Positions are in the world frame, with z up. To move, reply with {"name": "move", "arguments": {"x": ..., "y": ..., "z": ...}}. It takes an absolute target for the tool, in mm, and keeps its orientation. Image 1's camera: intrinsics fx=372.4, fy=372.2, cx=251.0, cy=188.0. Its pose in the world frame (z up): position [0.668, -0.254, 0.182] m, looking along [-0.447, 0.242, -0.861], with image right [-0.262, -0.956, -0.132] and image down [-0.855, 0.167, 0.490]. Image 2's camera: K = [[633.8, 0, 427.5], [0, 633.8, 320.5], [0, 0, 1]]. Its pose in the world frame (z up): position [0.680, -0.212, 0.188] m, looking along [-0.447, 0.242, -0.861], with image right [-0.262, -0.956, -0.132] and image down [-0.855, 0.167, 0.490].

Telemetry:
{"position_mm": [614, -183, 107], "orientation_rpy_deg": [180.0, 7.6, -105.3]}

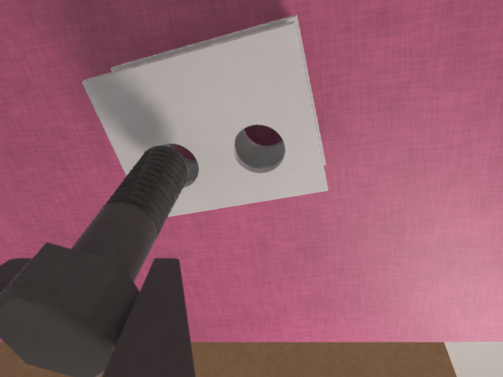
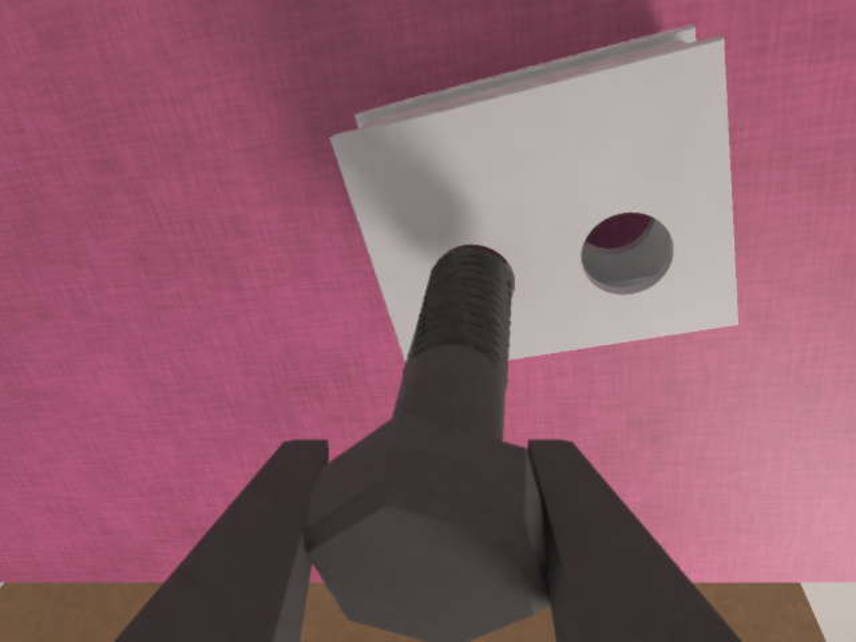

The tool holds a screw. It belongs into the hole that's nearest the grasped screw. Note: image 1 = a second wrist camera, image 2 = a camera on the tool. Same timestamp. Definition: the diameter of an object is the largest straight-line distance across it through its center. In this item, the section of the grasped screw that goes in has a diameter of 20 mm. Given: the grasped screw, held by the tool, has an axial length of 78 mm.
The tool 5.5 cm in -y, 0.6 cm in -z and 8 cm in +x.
{"name": "move", "arguments": {"x": 694, "y": -238, "z": 101}}
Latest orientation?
[180.0, 7.6, -105.3]
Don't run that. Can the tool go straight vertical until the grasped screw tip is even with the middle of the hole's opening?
{"name": "move", "arguments": {"x": 614, "y": -183, "z": 98}}
